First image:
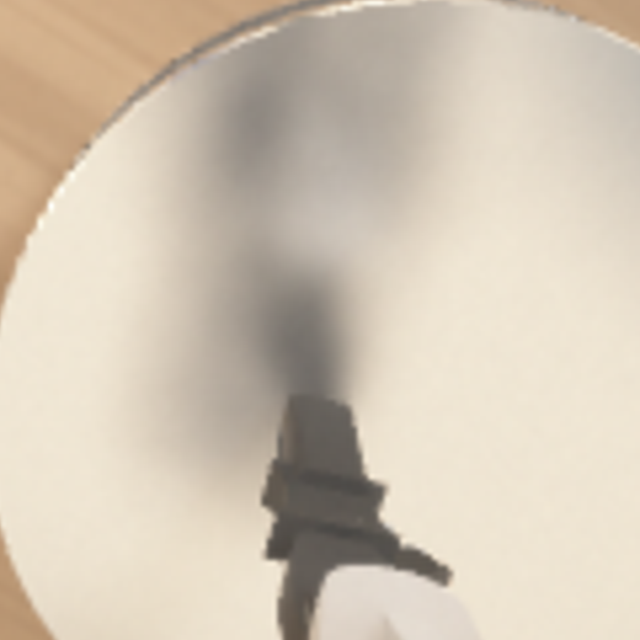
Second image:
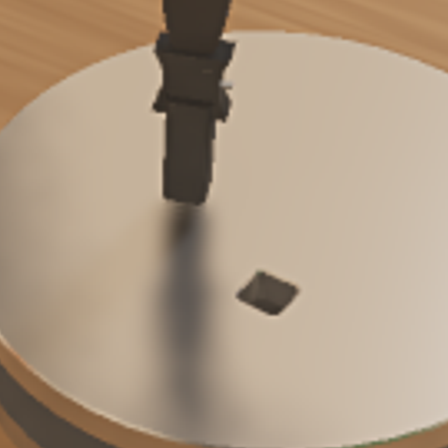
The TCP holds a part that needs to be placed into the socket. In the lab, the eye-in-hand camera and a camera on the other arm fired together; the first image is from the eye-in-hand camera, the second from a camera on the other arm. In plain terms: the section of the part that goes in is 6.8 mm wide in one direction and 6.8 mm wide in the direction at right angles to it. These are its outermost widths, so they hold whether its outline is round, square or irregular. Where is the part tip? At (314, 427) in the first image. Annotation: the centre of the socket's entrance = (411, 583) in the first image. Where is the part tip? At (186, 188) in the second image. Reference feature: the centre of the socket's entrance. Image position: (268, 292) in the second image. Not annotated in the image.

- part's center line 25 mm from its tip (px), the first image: (330, 538)
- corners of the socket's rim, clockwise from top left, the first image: (405, 542), (457, 575), (416, 623), (364, 590)
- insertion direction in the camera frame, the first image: [0.06, -0.23, 0.97]
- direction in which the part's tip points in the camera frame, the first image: [0.04, -0.25, 0.97]
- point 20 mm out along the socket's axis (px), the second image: (276, 188)
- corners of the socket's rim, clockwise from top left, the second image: (260, 268), (302, 287), (276, 316), (234, 297)
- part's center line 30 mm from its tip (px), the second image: (196, 28)
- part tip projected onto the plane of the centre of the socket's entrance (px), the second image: (186, 203)
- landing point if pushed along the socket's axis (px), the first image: (313, 416)

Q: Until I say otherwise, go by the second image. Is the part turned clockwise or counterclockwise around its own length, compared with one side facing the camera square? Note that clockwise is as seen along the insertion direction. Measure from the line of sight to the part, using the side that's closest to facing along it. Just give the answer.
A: clockwise

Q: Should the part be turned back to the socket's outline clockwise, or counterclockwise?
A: clockwise

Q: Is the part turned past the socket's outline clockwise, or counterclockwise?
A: counterclockwise

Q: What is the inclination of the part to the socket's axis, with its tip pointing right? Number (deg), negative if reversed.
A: -1

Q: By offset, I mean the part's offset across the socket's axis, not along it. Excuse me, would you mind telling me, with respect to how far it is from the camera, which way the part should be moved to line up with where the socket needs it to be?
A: Nearer the camera

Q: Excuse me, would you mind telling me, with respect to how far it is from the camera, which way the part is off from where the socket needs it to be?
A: Too far from the camera

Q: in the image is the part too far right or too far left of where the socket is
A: too far left

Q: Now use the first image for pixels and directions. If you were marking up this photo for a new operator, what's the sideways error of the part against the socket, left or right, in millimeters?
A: Left, 7.2 mm

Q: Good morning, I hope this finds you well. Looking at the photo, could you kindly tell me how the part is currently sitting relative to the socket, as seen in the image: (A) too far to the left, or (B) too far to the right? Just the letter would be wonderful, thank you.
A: A
